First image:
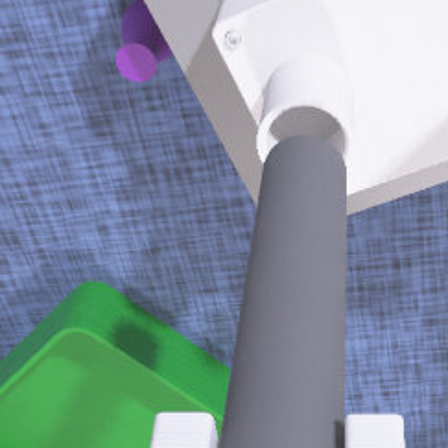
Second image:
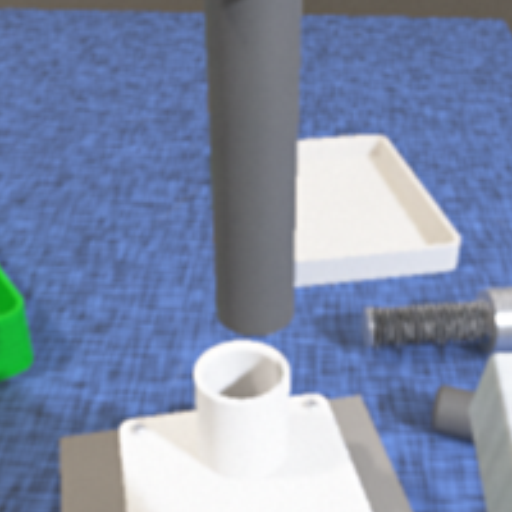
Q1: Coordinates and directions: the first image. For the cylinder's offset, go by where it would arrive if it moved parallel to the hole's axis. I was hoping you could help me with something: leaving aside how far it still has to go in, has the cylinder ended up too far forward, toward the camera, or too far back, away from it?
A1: forward
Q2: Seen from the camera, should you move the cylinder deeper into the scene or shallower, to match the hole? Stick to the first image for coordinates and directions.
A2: Deeper
